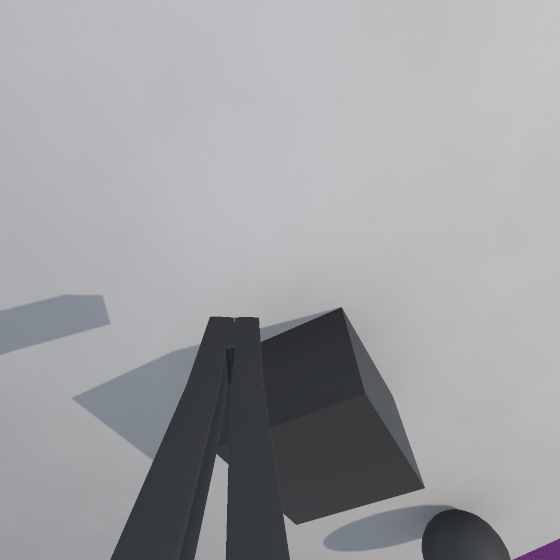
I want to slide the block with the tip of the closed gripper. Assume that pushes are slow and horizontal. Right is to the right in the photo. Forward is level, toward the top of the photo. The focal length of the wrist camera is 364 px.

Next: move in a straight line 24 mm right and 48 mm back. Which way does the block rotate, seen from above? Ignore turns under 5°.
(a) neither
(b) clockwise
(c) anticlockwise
a

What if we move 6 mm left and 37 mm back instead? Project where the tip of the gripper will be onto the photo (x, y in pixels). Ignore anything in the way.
[225, 408]

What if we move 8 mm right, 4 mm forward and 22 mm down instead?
[260, 287]

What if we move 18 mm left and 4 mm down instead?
[184, 328]

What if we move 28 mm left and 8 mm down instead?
[155, 320]
